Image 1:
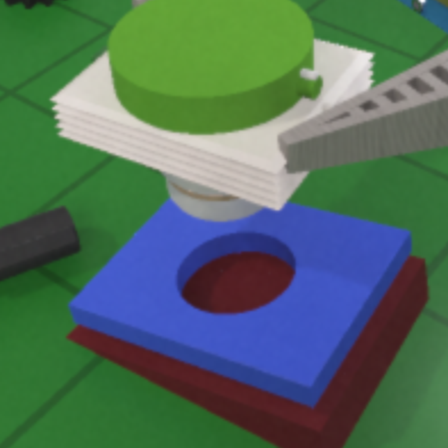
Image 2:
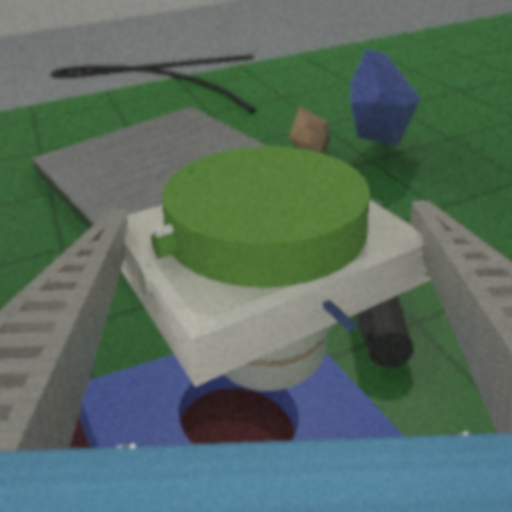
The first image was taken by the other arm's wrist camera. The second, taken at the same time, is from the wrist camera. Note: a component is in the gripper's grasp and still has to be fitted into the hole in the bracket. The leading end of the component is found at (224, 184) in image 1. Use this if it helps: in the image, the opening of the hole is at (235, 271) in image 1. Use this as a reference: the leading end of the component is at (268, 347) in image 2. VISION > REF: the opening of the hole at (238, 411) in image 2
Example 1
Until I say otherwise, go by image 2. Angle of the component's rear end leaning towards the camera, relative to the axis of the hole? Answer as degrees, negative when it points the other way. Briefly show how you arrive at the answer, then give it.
If it were straight, the component would be seen about 51° from end-on
It's seen about 49° from end-on
Its rear end leans 51 - 49 = 2° towards the camera, so its tip points away from the camera
Answer: 2

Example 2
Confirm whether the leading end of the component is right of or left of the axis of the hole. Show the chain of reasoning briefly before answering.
Tip at (268, 347), hole at (238, 411)
Gap along the axis ≈ 22.8 mm
Pushed straight in, it lands at (259, 424)
Its miss has a component of 21.4 px right
Scale that way ≈ 3.92 px/mm
Offset = 21.4 / 3.92 = 5.5 mm
Answer: Right

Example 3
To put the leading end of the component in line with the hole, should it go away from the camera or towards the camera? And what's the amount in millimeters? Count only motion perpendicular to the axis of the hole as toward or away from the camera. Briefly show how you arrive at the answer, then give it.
Image 2: tip at (268, 347), hole at (238, 411)
Image 1: tip at (224, 184), hole at (235, 271)
Let g be the gap along the axis, d the offset away from image 2's camera, and s the offset to the right in image 2
s ≈ 5.5 mm
In image 2 it looks 14.2 mm out along the axis: 0.72 g + 0.69 d - 0.01 s = 14.2
In image 1 it looks 1.6 mm across the axis (right is positive): -0.96 d - 0.28 s = 1.6
Solving: g = 22.9 mm, d = -3.3 mm
Answer: 3.3 mm away
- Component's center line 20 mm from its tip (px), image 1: (218, 119)
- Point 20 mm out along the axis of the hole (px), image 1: (222, 209)
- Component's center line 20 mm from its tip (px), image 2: (267, 276)
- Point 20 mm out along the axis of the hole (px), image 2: (246, 345)
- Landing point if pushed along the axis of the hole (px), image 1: (238, 254)

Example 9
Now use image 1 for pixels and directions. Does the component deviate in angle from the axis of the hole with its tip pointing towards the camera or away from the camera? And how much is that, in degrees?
6 degrees away

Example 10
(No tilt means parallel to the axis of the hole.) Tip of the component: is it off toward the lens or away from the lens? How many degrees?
Away from the lens, 6°

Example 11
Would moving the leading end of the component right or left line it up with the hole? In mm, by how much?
1.5 mm left
